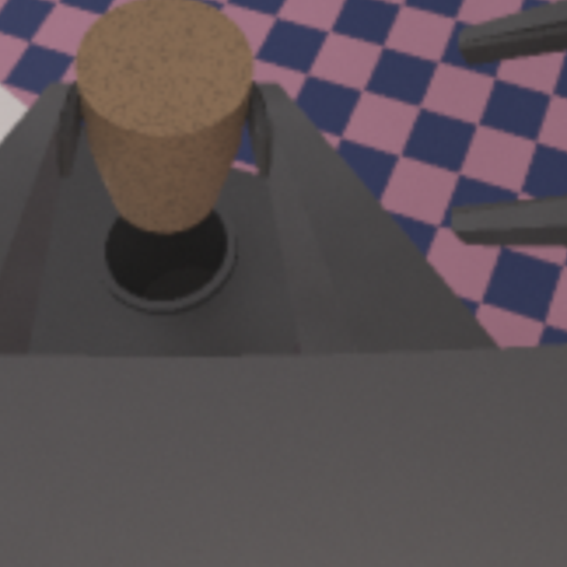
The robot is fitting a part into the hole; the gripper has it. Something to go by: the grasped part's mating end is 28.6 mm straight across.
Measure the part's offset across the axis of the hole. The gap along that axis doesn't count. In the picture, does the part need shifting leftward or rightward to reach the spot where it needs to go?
It needs shifting leftward.
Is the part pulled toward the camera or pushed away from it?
pulled
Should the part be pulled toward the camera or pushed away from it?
pushed
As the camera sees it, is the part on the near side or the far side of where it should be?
the near side
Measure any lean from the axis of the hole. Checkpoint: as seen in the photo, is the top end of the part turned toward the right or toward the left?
right
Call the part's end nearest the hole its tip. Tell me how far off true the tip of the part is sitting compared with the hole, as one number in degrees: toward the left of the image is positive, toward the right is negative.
9°
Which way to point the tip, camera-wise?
Toward the camera.
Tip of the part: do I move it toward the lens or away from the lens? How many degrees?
Toward the lens, 3°
